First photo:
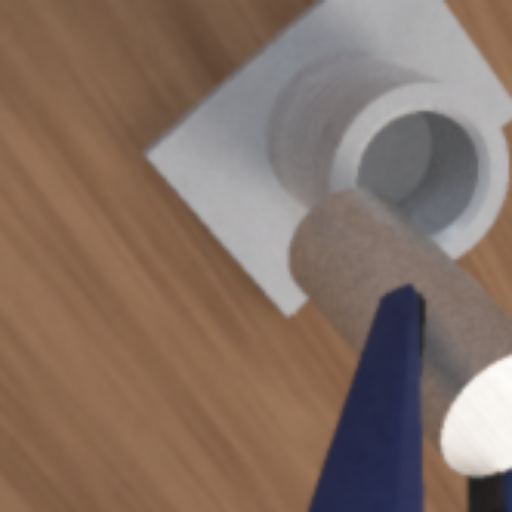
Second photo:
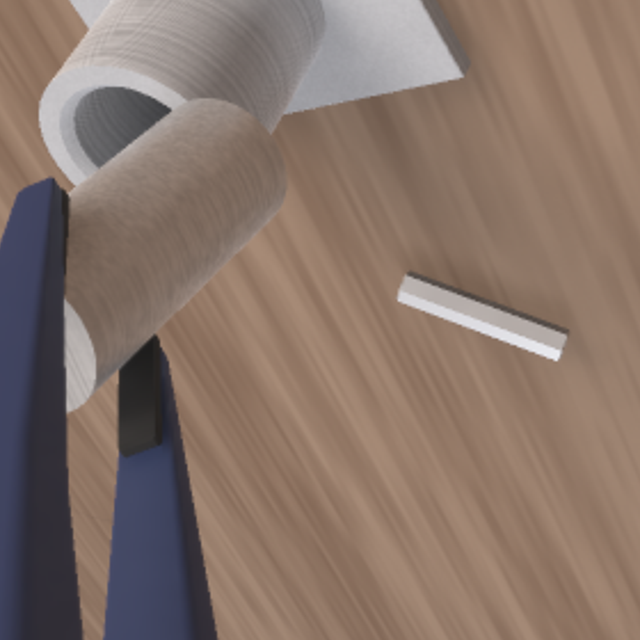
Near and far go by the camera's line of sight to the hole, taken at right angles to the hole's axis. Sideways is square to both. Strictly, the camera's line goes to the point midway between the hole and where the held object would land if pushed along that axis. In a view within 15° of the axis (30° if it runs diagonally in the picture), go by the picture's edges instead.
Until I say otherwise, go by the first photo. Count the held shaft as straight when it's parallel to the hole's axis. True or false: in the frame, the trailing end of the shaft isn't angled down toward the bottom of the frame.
False

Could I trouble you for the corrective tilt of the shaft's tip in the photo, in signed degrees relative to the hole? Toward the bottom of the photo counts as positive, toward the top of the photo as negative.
+14°

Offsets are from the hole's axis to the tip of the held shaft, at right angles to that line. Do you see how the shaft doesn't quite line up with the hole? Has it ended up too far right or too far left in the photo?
It's ended up too far left.

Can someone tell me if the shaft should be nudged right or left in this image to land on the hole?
It should be nudged right.

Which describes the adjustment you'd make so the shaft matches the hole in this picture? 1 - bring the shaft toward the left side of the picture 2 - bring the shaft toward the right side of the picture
2

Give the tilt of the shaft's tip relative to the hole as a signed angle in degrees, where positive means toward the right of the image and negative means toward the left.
-7°

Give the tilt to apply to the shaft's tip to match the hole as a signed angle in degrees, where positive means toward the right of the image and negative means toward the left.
+7°

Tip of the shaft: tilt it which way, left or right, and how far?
7° to the right

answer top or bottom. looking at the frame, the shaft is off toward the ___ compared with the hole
bottom

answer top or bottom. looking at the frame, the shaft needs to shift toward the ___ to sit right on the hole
top

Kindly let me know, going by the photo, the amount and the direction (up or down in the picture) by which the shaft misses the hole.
Down, 8.6 mm
